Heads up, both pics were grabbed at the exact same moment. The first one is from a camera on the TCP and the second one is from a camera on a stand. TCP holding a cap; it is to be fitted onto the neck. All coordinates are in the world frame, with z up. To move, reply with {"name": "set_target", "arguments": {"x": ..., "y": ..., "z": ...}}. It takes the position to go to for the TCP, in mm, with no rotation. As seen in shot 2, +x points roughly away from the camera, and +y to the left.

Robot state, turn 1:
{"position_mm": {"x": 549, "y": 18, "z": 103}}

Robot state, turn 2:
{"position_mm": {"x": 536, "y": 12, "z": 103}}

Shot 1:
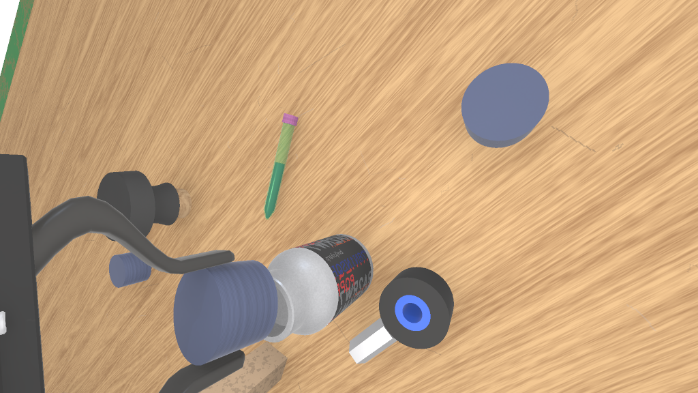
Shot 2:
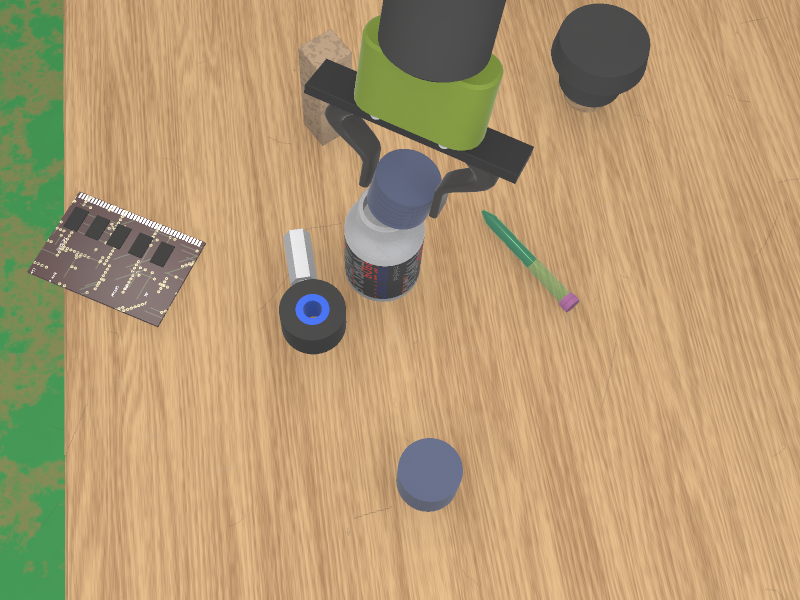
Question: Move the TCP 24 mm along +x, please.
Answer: {"name": "set_target", "arguments": {"x": 560, "y": 12, "z": 103}}
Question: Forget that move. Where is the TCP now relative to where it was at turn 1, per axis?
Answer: {"x": -13, "y": -6, "z": 0}
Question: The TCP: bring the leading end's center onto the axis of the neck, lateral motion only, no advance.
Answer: {"name": "set_target", "arguments": {"x": 534, "y": 18, "z": 103}}
